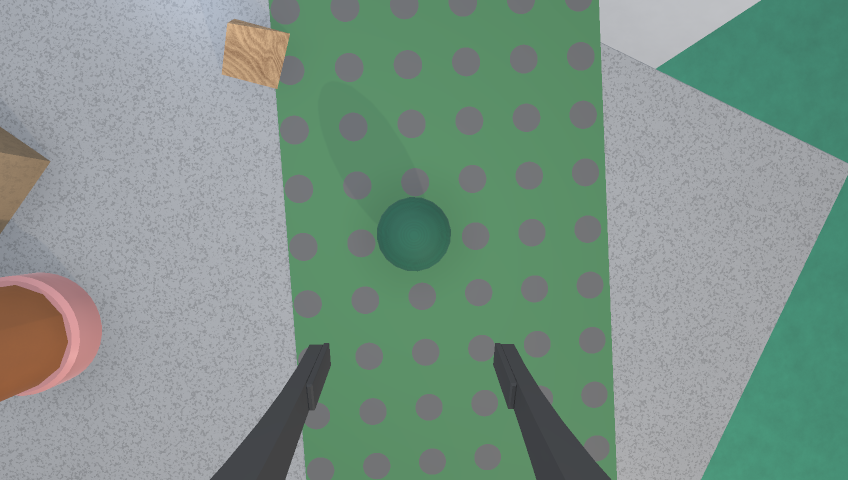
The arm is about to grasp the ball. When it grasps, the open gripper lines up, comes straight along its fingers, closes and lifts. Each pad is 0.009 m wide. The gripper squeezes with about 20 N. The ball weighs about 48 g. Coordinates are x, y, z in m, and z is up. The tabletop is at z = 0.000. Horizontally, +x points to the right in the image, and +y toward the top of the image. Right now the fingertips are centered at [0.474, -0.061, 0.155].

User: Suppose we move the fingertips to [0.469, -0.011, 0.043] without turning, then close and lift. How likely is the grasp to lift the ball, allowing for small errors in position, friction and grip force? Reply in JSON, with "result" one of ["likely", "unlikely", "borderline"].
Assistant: {"result": "unlikely"}

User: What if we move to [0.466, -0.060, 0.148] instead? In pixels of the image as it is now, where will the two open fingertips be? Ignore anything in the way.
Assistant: [313, 343] and [468, 343]

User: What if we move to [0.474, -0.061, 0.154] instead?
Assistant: [331, 350] and [492, 350]
